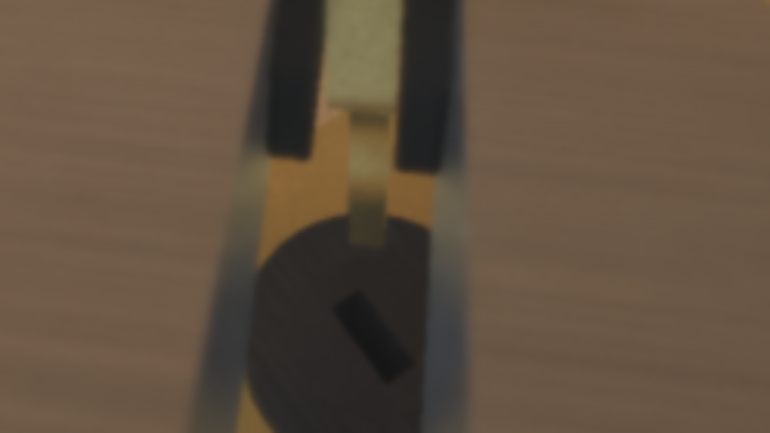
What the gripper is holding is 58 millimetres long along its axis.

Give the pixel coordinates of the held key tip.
(367, 233)

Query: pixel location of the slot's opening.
(373, 336)

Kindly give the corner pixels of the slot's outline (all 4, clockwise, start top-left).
(330, 308), (360, 288), (416, 364), (386, 384)

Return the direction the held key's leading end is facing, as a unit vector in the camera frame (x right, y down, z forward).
[0.09, 0.67, 0.74]

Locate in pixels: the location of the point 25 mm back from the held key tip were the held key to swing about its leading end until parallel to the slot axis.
(395, 67)

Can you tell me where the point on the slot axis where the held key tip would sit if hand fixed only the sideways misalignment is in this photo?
(382, 289)

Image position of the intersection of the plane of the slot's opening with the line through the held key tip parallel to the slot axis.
(359, 282)

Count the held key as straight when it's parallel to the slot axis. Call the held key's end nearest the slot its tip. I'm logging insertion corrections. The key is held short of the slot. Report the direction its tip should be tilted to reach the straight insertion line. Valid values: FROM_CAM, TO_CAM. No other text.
FROM_CAM

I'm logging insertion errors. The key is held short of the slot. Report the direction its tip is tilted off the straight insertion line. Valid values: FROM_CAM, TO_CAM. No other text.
TO_CAM

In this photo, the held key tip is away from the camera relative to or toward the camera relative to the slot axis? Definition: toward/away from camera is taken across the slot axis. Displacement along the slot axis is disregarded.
away

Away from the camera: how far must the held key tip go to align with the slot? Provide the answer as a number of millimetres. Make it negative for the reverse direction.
-4

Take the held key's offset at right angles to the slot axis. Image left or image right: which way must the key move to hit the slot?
Image right

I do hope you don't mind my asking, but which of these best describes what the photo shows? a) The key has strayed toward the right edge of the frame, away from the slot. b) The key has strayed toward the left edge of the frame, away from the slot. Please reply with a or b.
b

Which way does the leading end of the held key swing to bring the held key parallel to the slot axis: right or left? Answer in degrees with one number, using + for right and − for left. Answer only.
-4

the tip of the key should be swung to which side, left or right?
left

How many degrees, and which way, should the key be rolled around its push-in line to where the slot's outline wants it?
41° counterclockwise.
